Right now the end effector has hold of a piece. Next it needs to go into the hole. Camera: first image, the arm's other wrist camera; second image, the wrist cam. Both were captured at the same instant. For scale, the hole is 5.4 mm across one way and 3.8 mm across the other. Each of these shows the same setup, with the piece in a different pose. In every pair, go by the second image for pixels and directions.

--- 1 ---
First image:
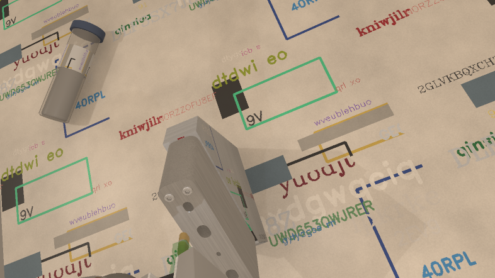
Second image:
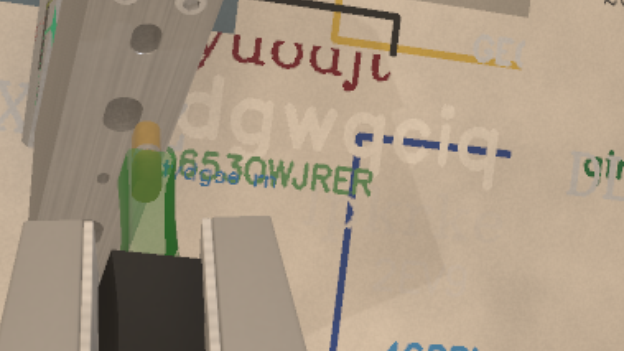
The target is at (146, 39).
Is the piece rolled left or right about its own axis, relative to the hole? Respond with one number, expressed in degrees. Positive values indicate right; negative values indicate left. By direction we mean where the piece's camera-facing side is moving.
0
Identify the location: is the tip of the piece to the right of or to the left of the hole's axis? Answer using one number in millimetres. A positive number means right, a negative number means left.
-0.3
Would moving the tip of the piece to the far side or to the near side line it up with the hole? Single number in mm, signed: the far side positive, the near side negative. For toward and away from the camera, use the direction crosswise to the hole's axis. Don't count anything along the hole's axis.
0.1
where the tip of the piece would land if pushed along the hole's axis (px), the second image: (143, 39)
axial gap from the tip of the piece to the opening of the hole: 15.9 mm

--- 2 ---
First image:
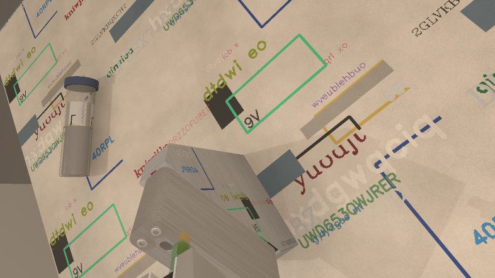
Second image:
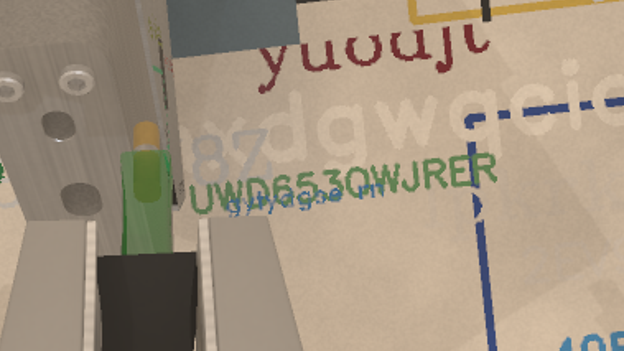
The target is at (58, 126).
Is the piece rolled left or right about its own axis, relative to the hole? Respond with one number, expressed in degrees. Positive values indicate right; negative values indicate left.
4
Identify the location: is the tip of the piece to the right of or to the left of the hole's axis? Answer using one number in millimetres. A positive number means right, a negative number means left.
10.6
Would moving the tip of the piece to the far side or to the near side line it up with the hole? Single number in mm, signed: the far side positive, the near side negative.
1.7
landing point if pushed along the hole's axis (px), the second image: (146, 119)
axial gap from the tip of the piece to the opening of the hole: 2.3 mm

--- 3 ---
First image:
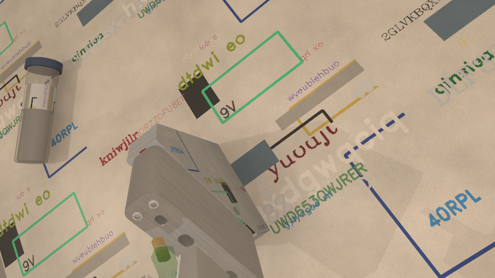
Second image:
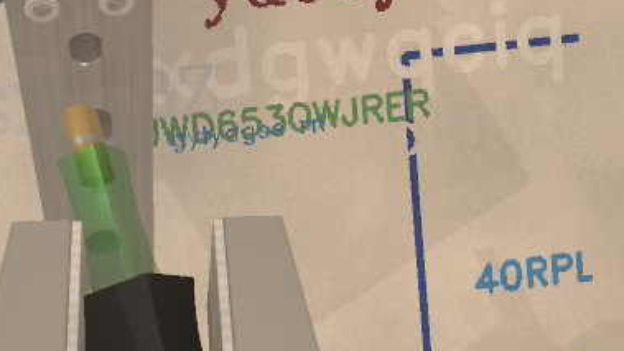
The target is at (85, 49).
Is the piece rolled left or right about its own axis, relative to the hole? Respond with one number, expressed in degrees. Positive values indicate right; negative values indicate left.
-29
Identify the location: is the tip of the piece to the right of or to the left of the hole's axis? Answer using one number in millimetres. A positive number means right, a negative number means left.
-1.5
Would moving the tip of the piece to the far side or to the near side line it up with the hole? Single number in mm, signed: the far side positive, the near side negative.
-0.1
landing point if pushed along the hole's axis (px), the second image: (73, 50)
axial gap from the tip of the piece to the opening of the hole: 9.1 mm

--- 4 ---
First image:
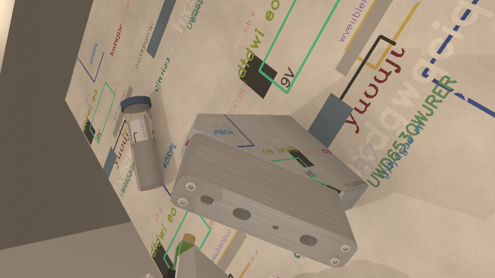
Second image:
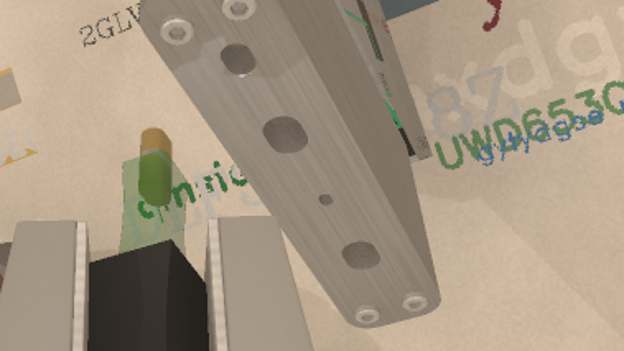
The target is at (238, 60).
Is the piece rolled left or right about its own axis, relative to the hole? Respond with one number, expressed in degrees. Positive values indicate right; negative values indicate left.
2
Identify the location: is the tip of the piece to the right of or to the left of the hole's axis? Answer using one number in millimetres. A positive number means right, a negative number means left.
-10.2
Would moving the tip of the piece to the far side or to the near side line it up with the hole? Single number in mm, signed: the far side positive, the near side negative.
-3.3
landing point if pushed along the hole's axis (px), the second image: (158, 81)
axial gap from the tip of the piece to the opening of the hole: 10.5 mm

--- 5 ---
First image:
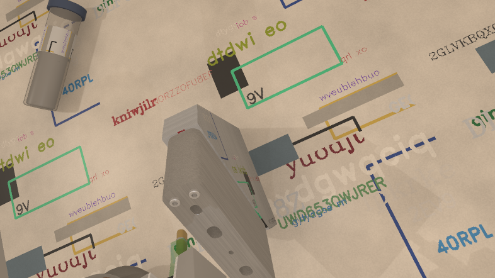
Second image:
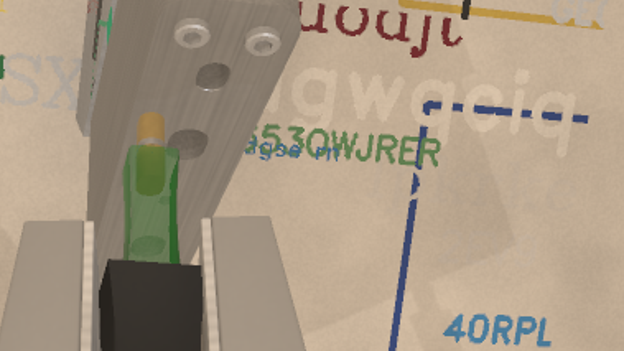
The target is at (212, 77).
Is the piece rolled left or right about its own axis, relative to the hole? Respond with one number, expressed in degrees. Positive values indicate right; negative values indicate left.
-1
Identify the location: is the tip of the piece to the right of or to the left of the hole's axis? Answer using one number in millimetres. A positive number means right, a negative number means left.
-7.5
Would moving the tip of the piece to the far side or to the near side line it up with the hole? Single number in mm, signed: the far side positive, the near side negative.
-0.7
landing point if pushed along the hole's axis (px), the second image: (150, 81)
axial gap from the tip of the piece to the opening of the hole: 6.0 mm
